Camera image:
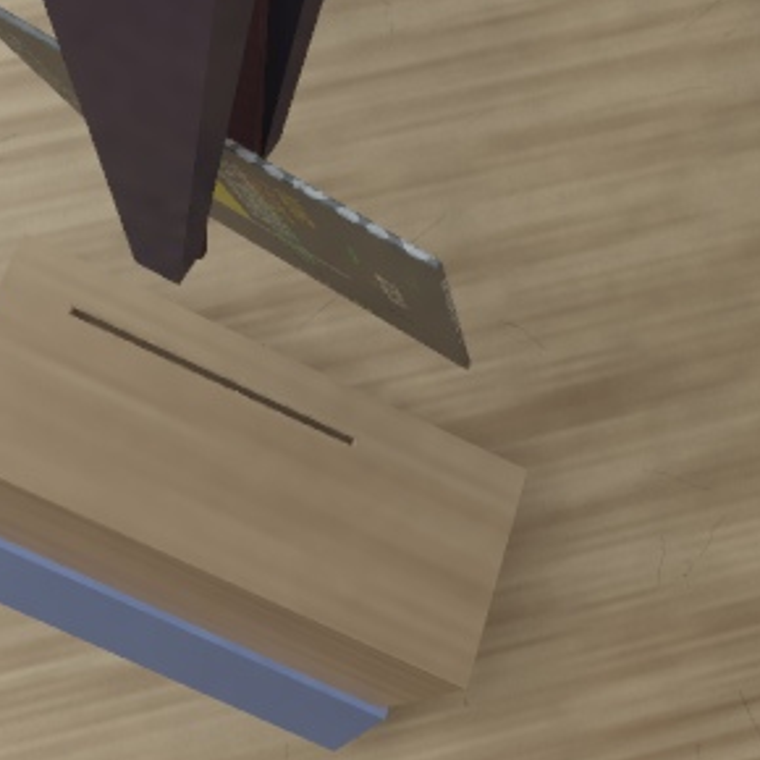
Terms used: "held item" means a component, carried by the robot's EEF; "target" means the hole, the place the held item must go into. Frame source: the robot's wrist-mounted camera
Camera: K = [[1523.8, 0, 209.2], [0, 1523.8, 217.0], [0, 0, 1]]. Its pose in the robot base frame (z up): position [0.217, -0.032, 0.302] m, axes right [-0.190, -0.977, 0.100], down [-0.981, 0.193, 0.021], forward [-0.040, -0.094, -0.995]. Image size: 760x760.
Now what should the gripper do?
Swing the component's back end 27° to the right and 11° toward the top of the picture, pivoting on its tip. Roll it 11° anticlockwise, as seen from its back end. Move the component 1.0 mm to the right and 1.0 mm toward the bottom of the picture. Then push it straight in.

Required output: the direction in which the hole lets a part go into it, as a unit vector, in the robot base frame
[-0.35, 0.26, -0.90]

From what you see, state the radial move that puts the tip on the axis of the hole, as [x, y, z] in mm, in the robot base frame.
[-1.2, -0.7, 0.3]

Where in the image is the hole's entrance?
[214, 376]

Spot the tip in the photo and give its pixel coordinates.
[306, 271]

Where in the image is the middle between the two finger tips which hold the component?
[209, 207]

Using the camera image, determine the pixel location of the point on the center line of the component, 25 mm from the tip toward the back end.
[280, 239]

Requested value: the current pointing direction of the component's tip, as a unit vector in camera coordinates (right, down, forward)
[0.19, 0.20, 0.96]

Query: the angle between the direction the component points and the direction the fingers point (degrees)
22°

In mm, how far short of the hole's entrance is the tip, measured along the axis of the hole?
50.9 mm
